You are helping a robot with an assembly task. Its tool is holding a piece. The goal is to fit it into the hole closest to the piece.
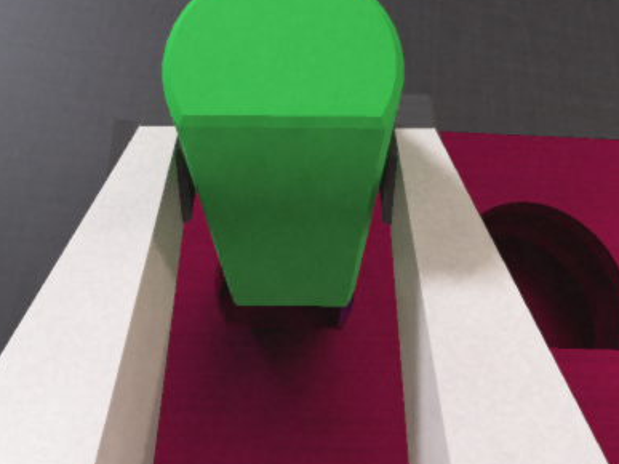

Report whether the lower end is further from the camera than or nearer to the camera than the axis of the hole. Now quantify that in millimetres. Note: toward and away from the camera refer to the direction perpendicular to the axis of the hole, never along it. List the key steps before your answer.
Lower end at (292, 266), hole at (285, 282)
Gap along the axis ≈ 4.4 mm
Pushed straight in, it lands at (290, 272)
Its miss has a component of 11.1 px further from the camera
Scale that way ≈ 3.94 px/mm
Offset = 11.1 / 3.94 = 2.8 mm
=> Further, 2.8 mm
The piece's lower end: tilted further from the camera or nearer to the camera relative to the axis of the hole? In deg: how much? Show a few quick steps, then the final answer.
If it were straight, the piece would be seen about 18° from end-on
It's seen about 13° from end-on
Its top leans 18 - 13 = 5° nearer to the camera, so its lower end points further from the camera
=> Further, 5 degrees
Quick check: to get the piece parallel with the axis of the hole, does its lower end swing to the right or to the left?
Left
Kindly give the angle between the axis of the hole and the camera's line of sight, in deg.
17 degrees
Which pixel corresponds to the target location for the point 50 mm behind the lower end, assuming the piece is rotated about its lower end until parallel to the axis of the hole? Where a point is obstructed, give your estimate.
(311, 191)
